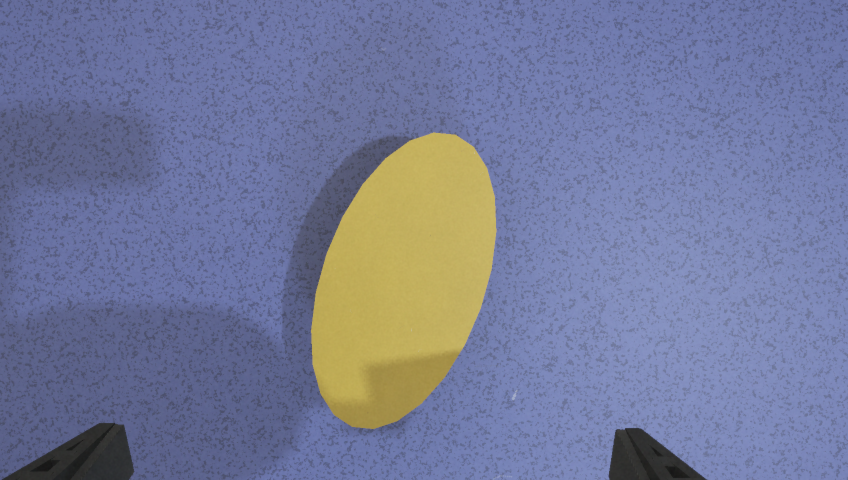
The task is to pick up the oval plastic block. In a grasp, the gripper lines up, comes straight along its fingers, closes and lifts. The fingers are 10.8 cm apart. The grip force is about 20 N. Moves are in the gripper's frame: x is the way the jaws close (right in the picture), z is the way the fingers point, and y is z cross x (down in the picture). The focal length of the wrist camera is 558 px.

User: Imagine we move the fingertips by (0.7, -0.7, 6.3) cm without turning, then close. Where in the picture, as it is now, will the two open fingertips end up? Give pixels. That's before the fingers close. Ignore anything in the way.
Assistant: (244, 297) and (575, 300)

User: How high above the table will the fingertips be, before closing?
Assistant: 2.9 cm

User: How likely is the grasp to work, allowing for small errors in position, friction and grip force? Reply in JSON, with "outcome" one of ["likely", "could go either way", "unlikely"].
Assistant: {"outcome": "could go either way"}

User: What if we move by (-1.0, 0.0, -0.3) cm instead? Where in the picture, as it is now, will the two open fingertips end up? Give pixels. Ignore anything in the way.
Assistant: (78, 457) and (570, 462)

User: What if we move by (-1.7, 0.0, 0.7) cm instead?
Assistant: (76, 425) and (531, 429)
